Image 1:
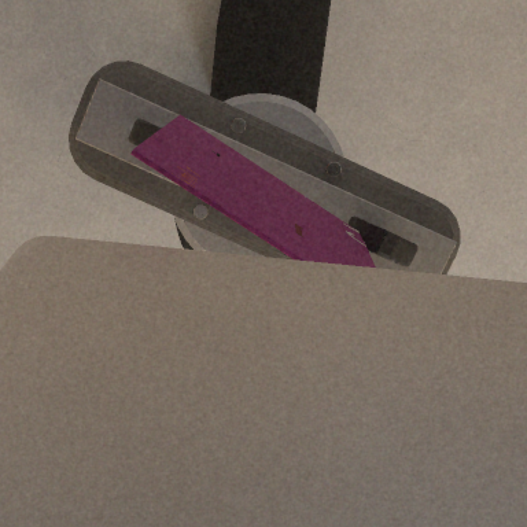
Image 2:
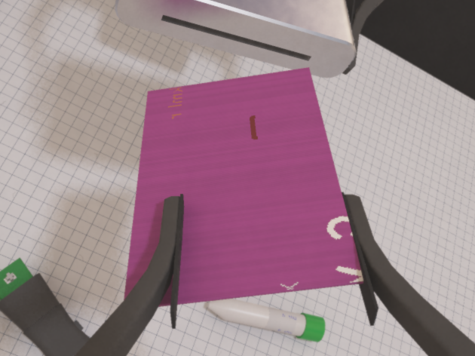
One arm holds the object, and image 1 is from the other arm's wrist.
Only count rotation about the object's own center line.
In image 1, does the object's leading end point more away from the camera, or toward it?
Toward
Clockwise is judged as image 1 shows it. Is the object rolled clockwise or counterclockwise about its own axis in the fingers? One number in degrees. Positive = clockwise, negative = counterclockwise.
+8.4
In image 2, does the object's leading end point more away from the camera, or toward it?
Away
